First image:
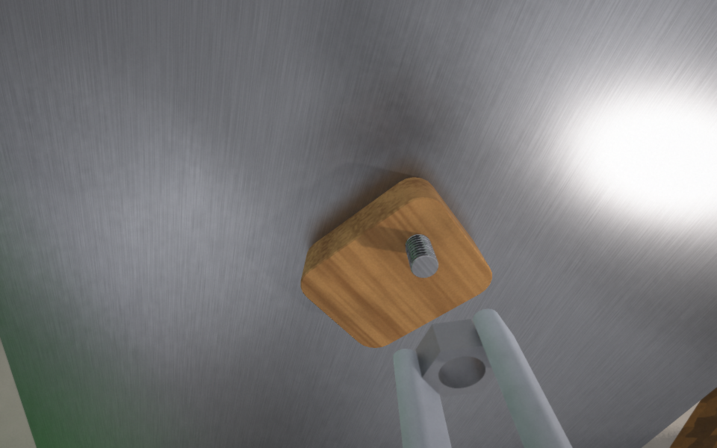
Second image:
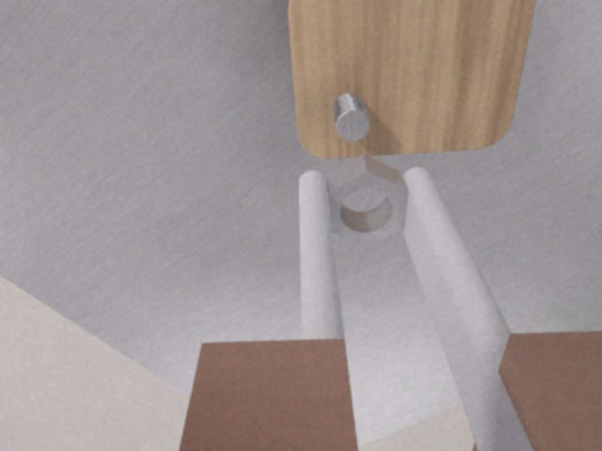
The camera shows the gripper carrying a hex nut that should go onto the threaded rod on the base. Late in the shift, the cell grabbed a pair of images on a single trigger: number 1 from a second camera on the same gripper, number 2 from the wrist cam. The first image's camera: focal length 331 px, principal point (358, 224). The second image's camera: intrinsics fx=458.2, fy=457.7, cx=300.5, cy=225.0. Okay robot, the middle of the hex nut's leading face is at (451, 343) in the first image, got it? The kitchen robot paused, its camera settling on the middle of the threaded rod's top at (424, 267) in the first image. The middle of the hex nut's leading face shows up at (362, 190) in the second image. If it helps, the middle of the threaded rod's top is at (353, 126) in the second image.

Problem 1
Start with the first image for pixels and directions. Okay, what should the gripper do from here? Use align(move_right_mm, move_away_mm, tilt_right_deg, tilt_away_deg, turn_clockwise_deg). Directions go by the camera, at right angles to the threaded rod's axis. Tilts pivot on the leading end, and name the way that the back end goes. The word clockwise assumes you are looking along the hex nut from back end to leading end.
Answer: align(-0.7, 1.4, -1, 0, 0)
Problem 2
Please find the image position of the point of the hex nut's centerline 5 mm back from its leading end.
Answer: (457, 360)
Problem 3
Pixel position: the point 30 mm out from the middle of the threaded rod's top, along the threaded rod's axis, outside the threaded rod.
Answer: (445, 333)
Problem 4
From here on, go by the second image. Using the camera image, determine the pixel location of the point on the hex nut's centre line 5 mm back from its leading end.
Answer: (364, 202)
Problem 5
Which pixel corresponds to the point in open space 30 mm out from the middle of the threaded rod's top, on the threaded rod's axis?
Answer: (365, 176)
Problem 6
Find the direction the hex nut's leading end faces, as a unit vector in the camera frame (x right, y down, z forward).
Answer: [0.03, -0.56, 0.83]
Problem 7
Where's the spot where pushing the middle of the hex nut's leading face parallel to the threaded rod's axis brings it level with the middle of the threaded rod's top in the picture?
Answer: (349, 130)
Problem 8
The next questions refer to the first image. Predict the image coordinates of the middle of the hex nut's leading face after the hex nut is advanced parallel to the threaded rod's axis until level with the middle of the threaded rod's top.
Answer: (425, 263)
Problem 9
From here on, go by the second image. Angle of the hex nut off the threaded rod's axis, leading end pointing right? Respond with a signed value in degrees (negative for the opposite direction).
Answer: 1
